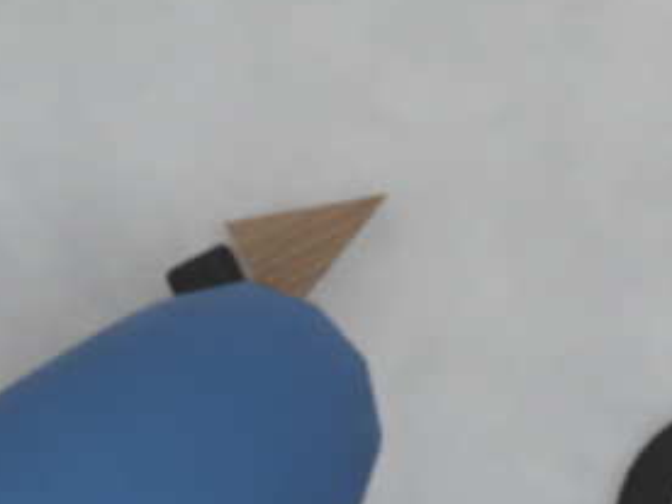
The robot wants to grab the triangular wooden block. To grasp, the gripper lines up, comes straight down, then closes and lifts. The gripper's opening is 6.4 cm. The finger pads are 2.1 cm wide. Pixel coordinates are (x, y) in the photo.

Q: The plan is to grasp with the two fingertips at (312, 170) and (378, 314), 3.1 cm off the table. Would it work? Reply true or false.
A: false
